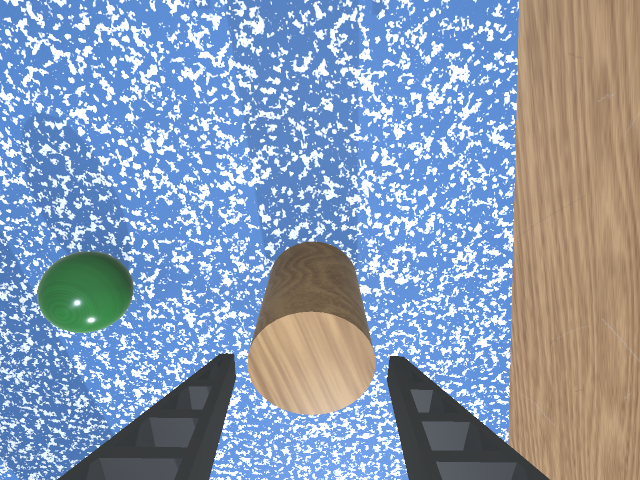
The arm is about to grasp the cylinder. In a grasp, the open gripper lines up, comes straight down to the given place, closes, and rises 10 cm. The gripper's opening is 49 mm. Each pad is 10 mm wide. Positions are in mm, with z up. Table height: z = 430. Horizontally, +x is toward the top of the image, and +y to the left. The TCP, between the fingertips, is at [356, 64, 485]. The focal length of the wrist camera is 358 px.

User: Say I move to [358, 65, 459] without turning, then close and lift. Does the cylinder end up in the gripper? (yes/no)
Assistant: yes

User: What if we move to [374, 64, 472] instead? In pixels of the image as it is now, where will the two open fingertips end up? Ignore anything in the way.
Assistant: [238, 296] and [383, 299]

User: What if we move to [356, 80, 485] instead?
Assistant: [185, 366] and [338, 368]

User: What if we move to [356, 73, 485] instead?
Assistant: [206, 366] and [360, 368]
